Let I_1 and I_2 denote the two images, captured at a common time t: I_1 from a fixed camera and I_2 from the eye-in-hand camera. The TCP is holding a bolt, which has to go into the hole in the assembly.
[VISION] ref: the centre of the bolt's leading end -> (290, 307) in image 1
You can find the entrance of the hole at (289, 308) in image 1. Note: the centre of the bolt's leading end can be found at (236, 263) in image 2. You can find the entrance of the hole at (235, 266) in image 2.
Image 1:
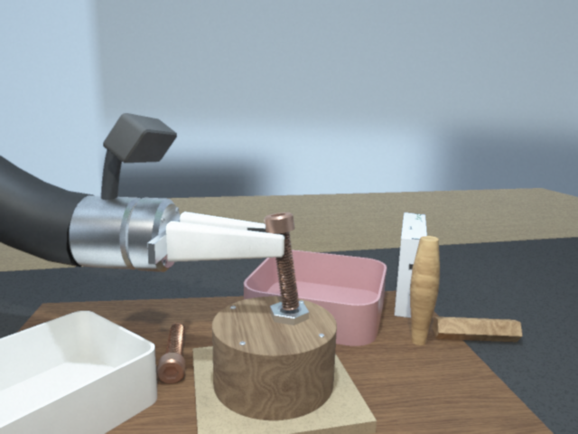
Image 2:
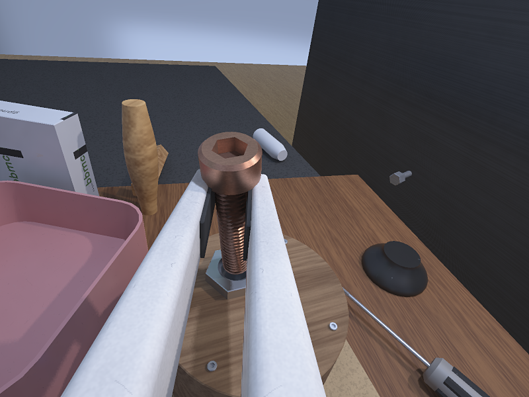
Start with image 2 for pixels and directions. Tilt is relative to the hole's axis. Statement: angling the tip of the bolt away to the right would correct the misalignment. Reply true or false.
false
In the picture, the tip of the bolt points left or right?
right
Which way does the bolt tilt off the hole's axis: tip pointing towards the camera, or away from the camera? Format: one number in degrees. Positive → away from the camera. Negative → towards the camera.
9.4
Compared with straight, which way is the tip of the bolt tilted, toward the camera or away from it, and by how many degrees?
Away from the camera, 9.4°
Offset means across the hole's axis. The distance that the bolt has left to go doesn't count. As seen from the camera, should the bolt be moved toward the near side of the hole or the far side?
near
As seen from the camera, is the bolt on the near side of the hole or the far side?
far
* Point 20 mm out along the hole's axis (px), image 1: (290, 287)
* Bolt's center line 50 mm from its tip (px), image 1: (283, 251)
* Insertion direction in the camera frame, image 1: [-0.02, 0.97, 0.25]
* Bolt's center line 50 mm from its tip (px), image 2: (233, 204)
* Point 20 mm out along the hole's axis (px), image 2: (237, 241)
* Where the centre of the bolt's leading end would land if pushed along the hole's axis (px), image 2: (235, 264)
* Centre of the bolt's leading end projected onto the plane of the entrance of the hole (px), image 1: (290, 308)
